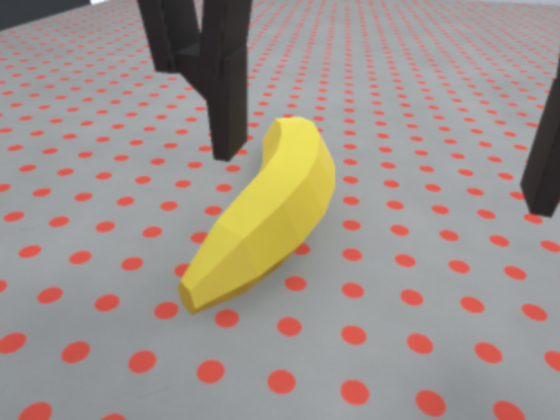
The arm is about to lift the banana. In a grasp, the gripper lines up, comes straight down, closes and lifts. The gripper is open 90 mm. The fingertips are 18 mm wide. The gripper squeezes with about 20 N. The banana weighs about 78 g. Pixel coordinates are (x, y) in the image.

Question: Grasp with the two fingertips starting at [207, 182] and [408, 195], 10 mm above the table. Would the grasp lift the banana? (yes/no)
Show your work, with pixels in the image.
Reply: Way in: clear.
The fingers overlap it by 20 mm from their tips.
Width at the pads: 34 mm
Once gripped, the pads press on it about 5° from head-on.
Weight: about 78 g
Center of mass: [283, 183], 6 mm horizontally from the middle of where it's gripped
The pads can hold that.
Answer: yes
